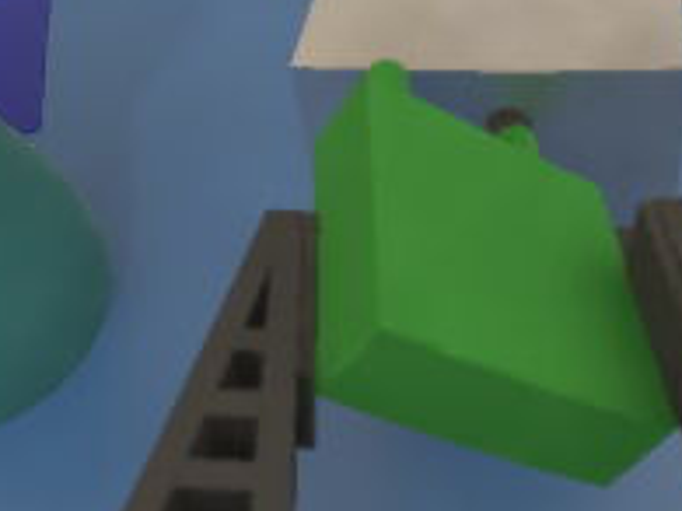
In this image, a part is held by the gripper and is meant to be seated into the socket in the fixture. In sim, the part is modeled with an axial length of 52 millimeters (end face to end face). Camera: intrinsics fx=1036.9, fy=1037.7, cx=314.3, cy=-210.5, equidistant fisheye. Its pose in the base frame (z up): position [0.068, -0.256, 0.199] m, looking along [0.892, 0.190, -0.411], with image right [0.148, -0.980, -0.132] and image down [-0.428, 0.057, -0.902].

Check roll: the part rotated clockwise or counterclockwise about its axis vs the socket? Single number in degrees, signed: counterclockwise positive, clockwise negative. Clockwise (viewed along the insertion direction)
-37.9
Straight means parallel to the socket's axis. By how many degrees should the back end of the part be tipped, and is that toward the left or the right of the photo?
10.5°, toward the left.
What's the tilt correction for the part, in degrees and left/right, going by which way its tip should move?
10.5° right
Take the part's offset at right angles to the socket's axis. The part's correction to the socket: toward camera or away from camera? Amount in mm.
Away from camera, 5.5 mm.
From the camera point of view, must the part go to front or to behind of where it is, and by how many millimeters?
To behind, 5.5 mm
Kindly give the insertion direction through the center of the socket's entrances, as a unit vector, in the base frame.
[1.00, -0.06, 0.00]
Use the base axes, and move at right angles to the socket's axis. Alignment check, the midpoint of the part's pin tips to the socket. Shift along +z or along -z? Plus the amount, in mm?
-z, 5.1 mm
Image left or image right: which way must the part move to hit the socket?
Image left
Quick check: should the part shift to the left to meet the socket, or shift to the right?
It should shift to the left.
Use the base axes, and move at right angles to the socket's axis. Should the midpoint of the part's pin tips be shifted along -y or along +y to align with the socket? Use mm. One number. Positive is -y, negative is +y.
-2.9
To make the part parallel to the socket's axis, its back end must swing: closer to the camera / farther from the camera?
farther
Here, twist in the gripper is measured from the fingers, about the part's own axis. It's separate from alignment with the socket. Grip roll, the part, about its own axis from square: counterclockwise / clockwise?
clockwise
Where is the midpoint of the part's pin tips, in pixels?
[451, 108]
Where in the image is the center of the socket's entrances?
[433, 123]
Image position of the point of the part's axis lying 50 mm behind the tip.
[503, 406]
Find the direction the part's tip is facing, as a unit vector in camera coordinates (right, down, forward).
[0.01, -0.28, 0.96]
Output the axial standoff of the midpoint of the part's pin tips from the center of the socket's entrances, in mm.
2.3 mm
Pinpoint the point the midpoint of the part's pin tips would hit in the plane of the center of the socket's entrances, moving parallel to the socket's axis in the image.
[453, 96]
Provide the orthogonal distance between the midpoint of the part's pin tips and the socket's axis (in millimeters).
5.9 mm
